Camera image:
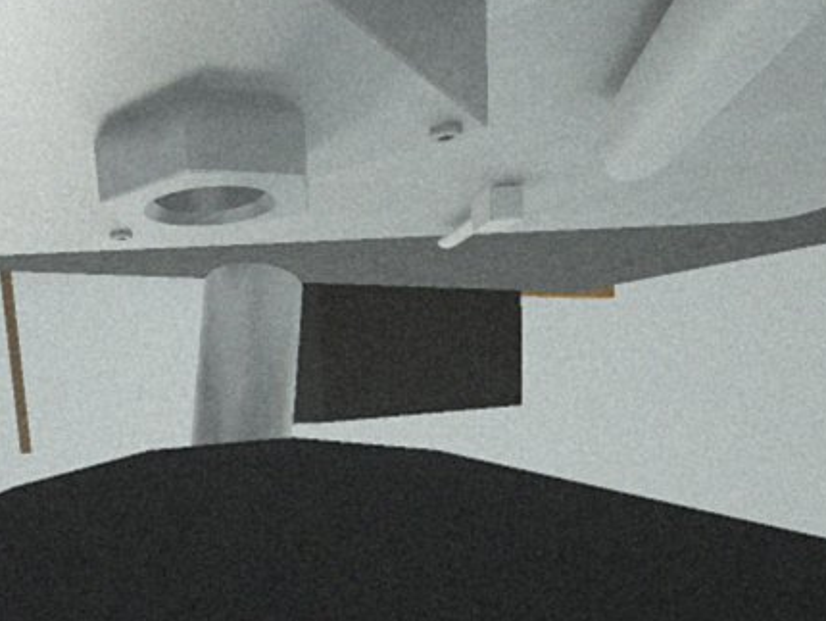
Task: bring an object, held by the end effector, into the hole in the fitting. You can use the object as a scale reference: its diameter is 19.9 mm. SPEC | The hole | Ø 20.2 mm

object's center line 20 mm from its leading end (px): (245, 382)
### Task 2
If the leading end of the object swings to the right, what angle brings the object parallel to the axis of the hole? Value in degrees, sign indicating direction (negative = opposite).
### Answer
-8
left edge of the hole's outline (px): (154, 212)
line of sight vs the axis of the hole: 75°
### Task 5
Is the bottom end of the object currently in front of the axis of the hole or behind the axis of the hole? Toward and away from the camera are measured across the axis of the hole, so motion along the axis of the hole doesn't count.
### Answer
behind
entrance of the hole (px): (210, 207)
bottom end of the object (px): (253, 286)
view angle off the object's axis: 65°
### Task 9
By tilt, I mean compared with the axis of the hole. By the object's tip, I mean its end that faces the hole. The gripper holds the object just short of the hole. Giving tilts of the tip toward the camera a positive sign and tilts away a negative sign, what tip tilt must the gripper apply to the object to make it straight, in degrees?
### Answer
+16°
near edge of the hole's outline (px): (207, 190)
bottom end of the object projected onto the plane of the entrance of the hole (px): (249, 225)
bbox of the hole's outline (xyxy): [154, 189, 266, 223]
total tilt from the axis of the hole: 18°
